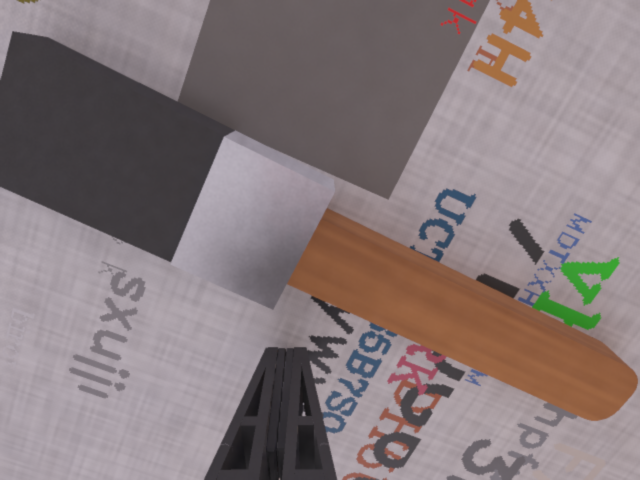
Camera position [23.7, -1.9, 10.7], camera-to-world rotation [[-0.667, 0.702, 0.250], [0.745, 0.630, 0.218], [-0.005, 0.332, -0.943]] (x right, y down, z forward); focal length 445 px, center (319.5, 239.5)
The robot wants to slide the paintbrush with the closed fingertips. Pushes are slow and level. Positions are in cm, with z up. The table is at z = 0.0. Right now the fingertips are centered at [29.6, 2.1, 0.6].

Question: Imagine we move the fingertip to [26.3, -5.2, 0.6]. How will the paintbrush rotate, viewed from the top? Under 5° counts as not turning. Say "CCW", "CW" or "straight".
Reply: CW
